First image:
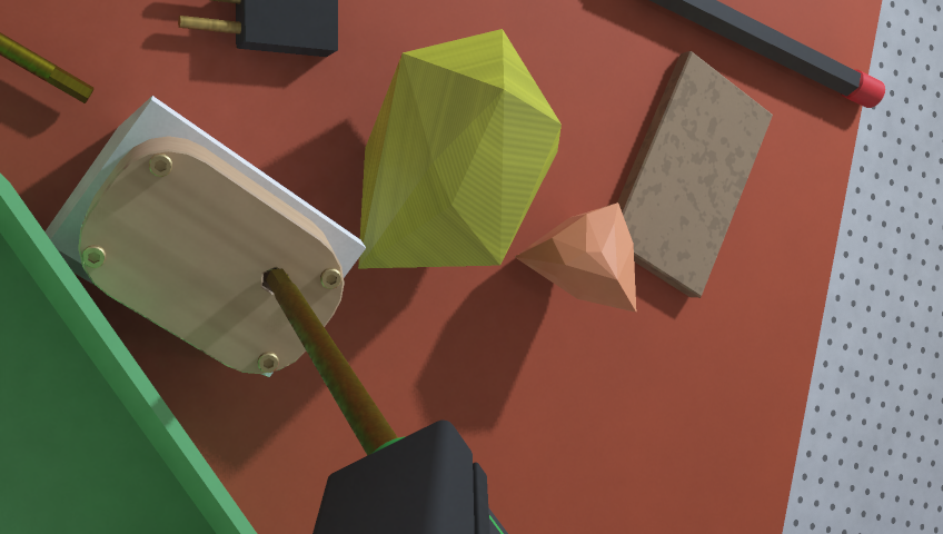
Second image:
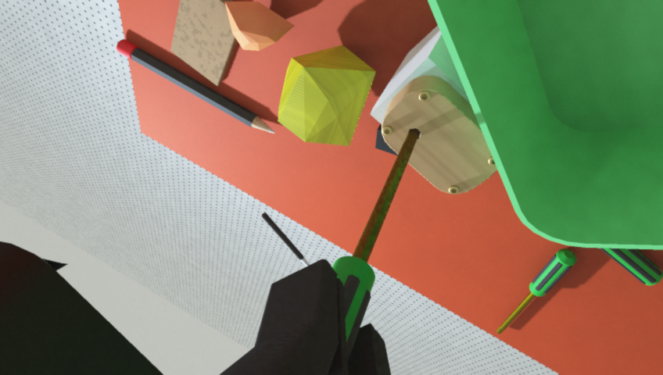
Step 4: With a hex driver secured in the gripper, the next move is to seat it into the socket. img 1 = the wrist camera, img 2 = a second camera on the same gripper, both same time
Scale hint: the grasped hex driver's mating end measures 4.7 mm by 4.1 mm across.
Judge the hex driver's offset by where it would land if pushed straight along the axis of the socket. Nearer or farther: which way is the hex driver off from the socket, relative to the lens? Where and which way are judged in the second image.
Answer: Farther
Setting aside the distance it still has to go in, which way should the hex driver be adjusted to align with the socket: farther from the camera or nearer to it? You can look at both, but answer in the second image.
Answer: Nearer
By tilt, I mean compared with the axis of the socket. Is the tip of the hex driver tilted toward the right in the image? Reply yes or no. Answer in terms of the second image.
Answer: yes
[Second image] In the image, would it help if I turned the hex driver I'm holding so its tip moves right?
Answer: No
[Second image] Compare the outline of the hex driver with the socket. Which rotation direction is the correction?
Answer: Counterclockwise
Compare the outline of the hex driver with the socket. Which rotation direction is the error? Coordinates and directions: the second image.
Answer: Clockwise
